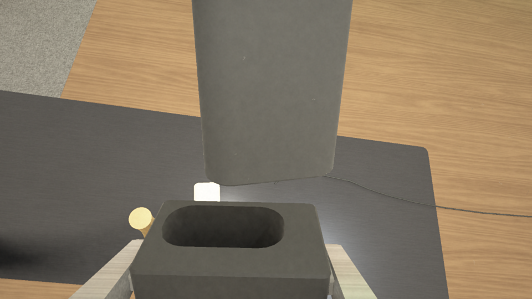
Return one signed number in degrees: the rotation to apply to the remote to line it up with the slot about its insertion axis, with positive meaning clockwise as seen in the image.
13
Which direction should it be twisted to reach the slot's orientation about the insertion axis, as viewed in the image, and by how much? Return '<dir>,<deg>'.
clockwise,13
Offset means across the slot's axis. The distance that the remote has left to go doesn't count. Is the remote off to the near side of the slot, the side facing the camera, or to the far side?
near
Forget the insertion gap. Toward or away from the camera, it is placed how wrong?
Too much toward the camera
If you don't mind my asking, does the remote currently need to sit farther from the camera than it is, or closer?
farther
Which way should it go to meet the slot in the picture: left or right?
Left
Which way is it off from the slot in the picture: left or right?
Right
